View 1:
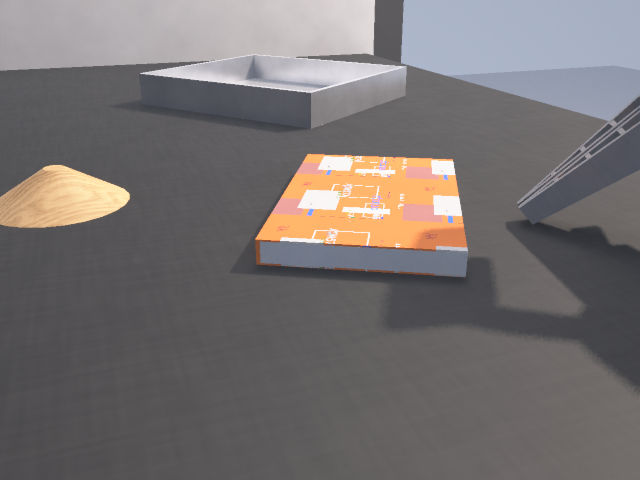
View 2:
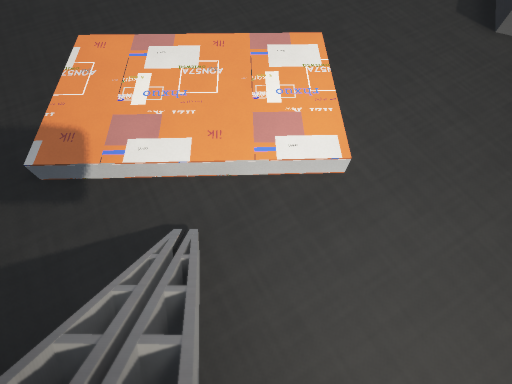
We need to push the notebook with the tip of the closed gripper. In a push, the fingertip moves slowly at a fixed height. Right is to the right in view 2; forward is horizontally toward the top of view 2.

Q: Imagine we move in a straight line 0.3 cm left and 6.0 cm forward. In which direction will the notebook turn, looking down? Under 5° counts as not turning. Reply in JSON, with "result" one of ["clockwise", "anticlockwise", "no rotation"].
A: {"result": "no rotation"}

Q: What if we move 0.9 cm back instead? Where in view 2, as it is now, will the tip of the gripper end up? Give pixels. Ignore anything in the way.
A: (184, 262)
